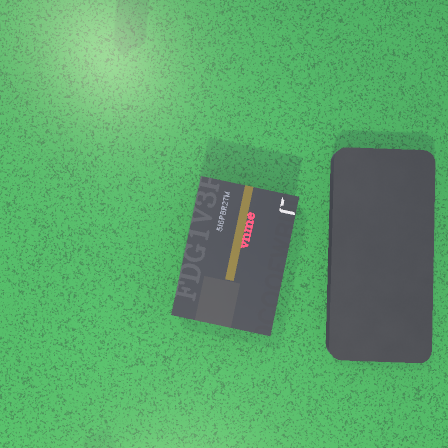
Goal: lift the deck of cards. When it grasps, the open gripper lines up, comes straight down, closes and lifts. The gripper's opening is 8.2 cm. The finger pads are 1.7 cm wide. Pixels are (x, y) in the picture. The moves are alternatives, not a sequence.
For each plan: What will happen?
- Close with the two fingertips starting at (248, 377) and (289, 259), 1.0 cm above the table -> A finger hits the deck of cards on the way in.
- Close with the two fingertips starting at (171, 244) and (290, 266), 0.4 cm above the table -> It's held firmly, and lifts cleanly.
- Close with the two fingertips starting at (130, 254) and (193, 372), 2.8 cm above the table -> The fingers miss it, and close on air.
